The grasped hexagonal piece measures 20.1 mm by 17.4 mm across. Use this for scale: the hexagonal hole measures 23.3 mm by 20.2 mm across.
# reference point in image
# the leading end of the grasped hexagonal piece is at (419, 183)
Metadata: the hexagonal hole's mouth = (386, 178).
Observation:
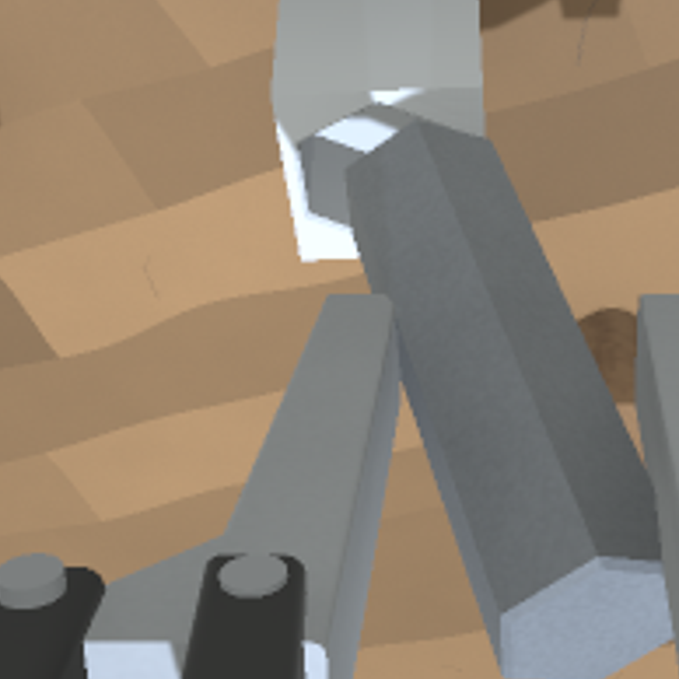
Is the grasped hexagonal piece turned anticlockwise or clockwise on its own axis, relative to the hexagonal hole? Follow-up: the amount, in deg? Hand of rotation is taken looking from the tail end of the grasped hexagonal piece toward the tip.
Clockwise, 1°
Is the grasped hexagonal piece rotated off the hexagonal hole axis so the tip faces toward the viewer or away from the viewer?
Away
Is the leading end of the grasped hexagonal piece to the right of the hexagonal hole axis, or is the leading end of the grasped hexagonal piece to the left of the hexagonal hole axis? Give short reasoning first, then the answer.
Tip at (419, 183), hexagonal hole at (386, 178)
Gap along the axis ≈ 4.6 mm
Pushed straight in, it lands at (419, 157)
Its miss has a component of 32.2 px to the right
Scale that way ≈ 8.34 px/mm
Offset = 32.2 / 8.34 = 3.9 mm
Final answer: Right
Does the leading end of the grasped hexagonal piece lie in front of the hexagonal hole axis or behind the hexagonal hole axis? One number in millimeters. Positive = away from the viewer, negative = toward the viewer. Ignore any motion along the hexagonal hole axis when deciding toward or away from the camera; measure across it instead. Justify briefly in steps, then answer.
Tip at (419, 183), hexagonal hole at (386, 178)
Gap along the axis ≈ 4.6 mm
Pushed straight in, it lands at (419, 157)
Its miss has a component of 22.0 px toward the viewer
Scale that way ≈ 6.09 px/mm
Offset = 22.0 / 6.09 = 3.6 mm
Final answer: -3.6
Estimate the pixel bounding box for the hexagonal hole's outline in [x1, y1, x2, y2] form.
[298, 109, 471, 241]
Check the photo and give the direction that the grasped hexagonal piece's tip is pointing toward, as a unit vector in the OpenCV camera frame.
[-0.28, -0.69, 0.67]
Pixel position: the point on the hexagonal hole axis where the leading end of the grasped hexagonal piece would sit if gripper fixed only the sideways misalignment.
(386, 205)
